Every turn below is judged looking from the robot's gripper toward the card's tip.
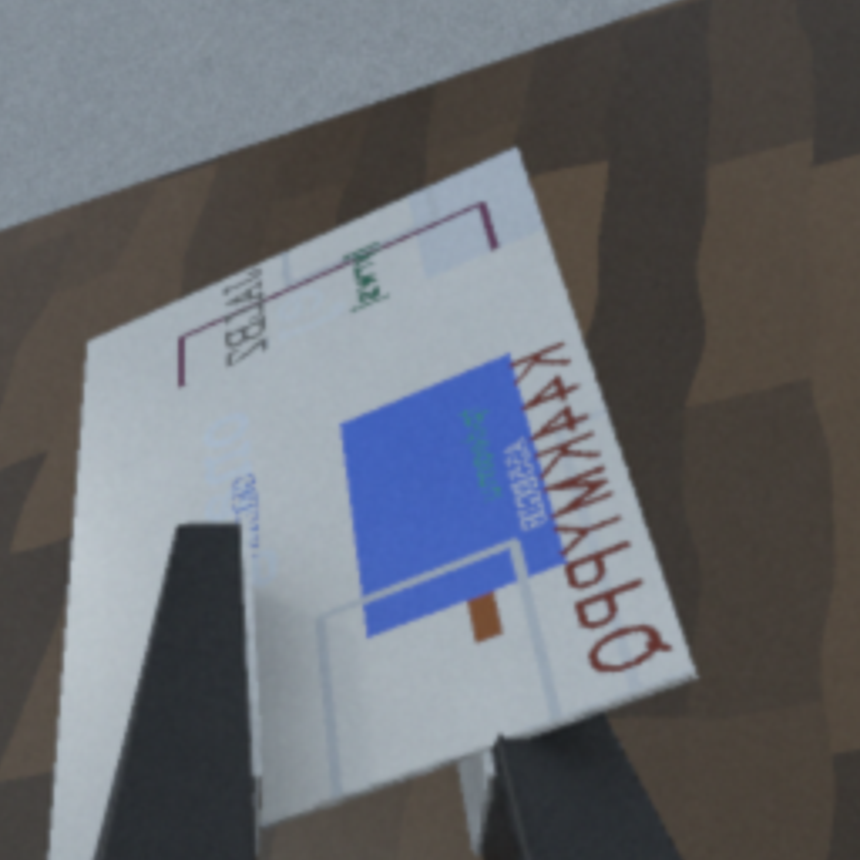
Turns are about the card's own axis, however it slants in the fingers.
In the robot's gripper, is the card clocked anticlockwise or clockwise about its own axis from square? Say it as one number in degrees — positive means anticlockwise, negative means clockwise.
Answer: 27

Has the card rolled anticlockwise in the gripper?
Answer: Yes
